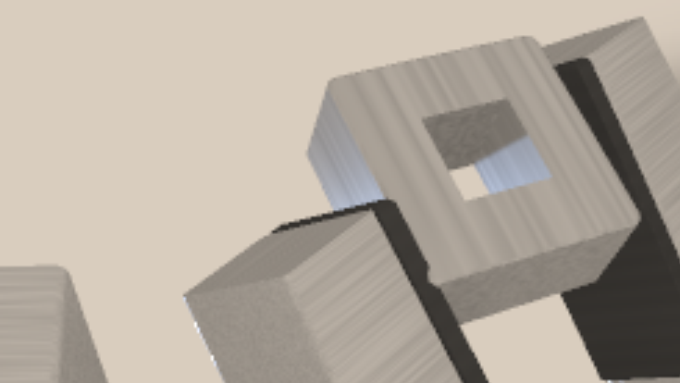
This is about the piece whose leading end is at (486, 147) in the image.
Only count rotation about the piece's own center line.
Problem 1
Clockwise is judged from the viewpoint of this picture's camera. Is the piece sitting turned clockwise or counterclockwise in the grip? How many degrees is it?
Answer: Clockwise, 22°
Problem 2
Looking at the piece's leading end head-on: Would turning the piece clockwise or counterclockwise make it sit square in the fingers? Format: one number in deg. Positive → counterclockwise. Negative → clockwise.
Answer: +22
